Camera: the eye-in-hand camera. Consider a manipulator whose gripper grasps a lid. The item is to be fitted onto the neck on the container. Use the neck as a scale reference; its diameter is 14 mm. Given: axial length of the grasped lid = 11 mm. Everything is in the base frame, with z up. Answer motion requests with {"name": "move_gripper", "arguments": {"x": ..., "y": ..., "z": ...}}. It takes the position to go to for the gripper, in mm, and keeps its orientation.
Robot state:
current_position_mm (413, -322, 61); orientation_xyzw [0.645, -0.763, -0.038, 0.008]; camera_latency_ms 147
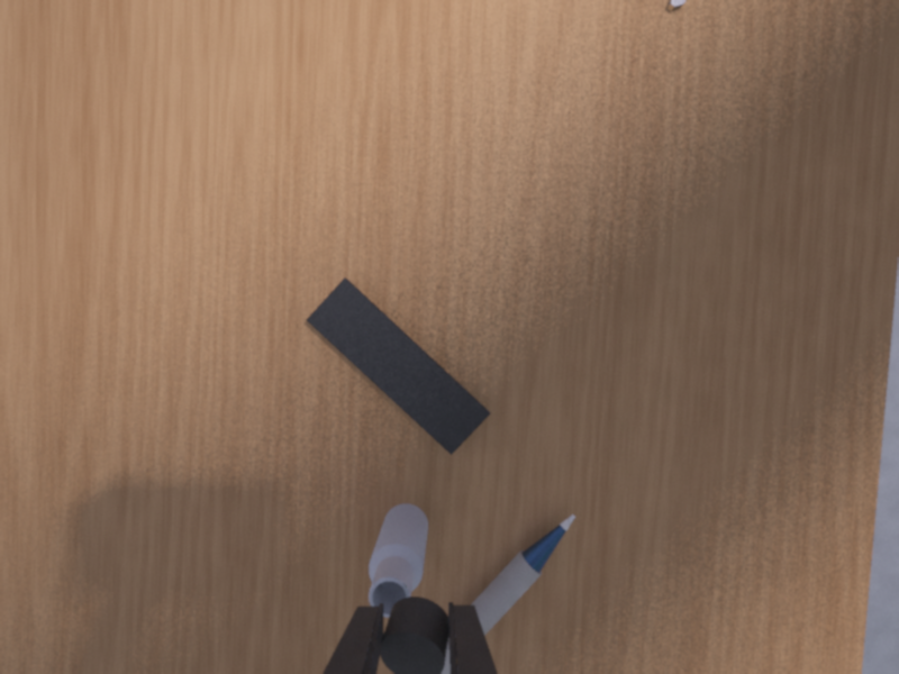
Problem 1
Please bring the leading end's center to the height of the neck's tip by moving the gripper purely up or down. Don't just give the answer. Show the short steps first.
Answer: Now at (413, -322, 61)
Move by (0, 0, -10)
x: 413 + 0 = 413
y: -322 + 0 = -322
z: 61 - 10 = 51
Final answer: {"name": "move_gripper", "arguments": {"x": 413, "y": -322, "z": 51}}

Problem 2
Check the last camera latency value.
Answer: 147 ms
